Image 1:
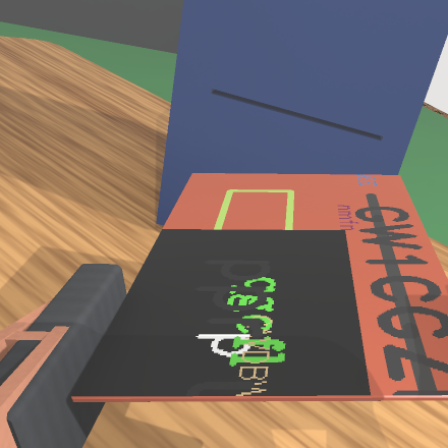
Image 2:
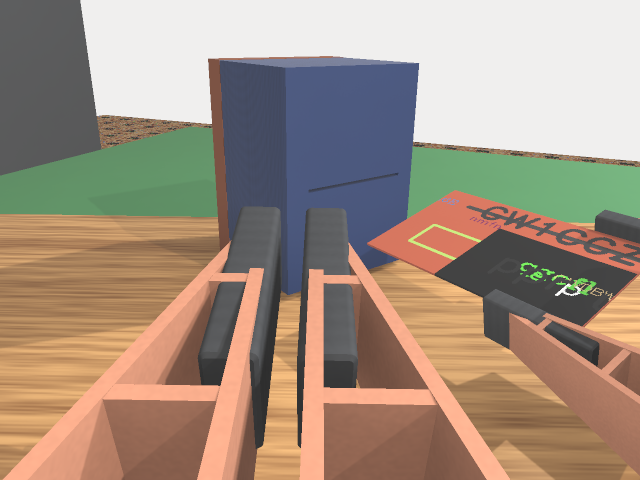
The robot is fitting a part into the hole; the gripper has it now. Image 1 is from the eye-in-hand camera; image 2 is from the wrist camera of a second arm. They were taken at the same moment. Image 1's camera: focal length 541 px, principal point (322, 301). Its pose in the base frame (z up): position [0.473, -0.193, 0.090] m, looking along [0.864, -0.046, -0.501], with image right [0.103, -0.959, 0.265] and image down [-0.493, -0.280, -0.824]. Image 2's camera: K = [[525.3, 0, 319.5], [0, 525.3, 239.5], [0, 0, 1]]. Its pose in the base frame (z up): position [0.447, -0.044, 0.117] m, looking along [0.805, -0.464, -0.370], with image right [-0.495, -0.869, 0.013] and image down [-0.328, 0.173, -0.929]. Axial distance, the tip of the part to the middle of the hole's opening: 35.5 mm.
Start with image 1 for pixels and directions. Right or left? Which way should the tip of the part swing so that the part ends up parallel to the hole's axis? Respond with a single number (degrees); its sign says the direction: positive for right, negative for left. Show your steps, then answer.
Tip at (296, 175)
50 mm back along its center line: (293, 265)
If it were straight, that would be at (288, 264)
The difference has a component of 4.8 px right
At about 5.48 px/mm, that's 4.8 / 5.48 = 0.9 mm
Its tail end leans asin(0.9 / 50) = 1° that way, so its tip points left
Answer: 1

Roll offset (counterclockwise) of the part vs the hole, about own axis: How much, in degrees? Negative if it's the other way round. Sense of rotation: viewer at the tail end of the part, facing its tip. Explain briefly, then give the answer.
Across its tip, its midline runs from (198, 174) to (394, 176)
Matched to the hole, that would run from (198, 150) to (389, 199)
So it's rolled about 14° counterclockwise
Answer: 14

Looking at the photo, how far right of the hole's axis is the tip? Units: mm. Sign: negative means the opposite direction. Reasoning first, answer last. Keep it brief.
Tip at (296, 175), hole at (298, 115)
Gap along the axis ≈ 35.5 mm
Pushed straight in, it lands at (300, 139)
Its miss has a component of 0.9 px right
Scale that way ≈ 3.19 px/mm
Offset = 0.9 / 3.19 = 0.3 mm
Answer: 0.3

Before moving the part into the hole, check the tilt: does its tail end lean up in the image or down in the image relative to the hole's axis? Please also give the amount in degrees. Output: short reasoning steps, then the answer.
Tip at (296, 175)
50 mm back along its center line: (293, 265)
If it were straight, that would be at (288, 264)
The difference has a component of 1.3 px down in the image
At about 4.87 px/mm, that's 1.3 / 4.87 = 0.3 mm
Its tail end leans asin(0.3 / 50) = 0° that way
Answer: 0°

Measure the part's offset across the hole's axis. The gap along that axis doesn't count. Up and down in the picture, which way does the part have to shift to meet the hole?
Up

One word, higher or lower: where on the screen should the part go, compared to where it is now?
higher

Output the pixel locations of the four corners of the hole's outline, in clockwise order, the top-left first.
(214, 89), (380, 135), (378, 140), (213, 94)

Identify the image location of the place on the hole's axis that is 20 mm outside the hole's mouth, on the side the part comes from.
(296, 131)

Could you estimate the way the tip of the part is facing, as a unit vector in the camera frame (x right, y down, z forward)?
[-0.03, -0.53, 0.85]

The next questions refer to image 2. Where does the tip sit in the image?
(413, 215)

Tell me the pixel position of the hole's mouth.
(356, 182)

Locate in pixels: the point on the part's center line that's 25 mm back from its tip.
(460, 233)

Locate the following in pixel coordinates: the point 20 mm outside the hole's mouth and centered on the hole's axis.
(385, 192)

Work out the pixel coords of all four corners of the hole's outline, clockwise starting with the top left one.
(310, 189), (397, 172), (396, 175), (310, 192)

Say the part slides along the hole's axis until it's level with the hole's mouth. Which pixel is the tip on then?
(359, 195)

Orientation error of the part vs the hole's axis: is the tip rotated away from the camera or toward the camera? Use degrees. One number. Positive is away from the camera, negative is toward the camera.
-1

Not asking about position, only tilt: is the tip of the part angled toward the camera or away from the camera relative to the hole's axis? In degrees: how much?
toward, 1°

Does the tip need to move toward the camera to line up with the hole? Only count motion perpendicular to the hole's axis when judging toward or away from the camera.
yes

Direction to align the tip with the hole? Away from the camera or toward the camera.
toward
